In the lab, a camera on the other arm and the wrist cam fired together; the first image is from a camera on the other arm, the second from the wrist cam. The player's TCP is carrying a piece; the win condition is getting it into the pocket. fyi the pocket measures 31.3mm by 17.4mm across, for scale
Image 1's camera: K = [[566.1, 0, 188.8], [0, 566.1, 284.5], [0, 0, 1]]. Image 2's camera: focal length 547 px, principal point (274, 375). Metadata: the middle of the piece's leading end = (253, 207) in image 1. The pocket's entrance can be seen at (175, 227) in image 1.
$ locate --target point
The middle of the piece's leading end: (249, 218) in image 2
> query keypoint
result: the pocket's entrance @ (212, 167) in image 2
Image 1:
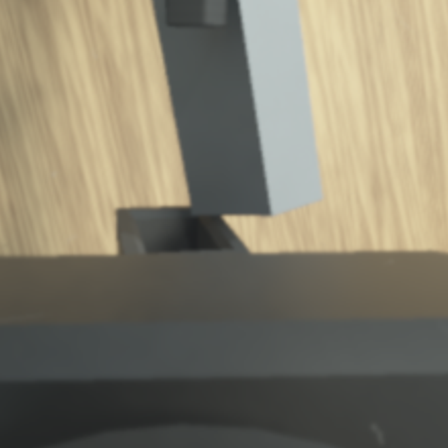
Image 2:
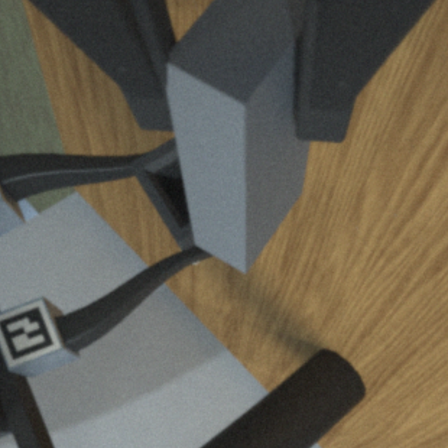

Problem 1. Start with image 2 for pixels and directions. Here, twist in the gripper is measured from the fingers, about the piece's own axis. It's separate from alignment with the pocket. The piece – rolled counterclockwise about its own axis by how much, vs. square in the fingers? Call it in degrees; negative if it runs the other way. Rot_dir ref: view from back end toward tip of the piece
-28

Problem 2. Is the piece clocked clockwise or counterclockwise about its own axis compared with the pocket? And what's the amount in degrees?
Counterclockwise, 27°

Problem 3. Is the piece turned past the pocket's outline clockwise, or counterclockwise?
counterclockwise

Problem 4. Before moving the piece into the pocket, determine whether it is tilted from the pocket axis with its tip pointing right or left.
Left

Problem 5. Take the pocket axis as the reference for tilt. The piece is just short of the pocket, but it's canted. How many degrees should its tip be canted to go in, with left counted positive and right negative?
-5°

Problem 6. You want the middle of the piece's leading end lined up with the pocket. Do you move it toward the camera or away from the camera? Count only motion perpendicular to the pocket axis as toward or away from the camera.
Away

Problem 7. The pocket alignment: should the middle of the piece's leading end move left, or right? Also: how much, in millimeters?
Left, 7.6 mm

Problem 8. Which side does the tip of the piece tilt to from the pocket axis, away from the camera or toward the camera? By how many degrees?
Toward, 13°

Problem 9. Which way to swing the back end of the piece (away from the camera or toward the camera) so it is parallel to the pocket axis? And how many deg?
Toward, 13°

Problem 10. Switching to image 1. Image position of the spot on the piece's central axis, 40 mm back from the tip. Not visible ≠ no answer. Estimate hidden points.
(226, 39)

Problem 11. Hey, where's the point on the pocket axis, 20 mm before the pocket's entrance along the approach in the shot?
(175, 145)

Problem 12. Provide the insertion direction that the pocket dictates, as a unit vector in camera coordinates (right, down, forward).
[-0.01, 0.92, 0.39]

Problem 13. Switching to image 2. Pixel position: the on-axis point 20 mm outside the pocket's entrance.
(204, 135)

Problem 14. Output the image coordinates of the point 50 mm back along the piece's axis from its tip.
(250, 81)

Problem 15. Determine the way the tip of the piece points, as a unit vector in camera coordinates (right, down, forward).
[-0.05, 0.27, 0.96]

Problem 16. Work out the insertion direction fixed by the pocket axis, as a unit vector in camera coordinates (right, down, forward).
[0.00, 0.04, 1.00]

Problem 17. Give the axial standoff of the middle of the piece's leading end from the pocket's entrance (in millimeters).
4.2 mm

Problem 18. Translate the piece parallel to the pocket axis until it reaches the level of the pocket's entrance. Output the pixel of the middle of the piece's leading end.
(250, 223)

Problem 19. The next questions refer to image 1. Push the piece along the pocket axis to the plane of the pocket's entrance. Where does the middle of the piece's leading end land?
(252, 223)

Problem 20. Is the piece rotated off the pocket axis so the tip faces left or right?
Right

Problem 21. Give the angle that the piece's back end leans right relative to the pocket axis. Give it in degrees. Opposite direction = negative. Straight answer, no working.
-12
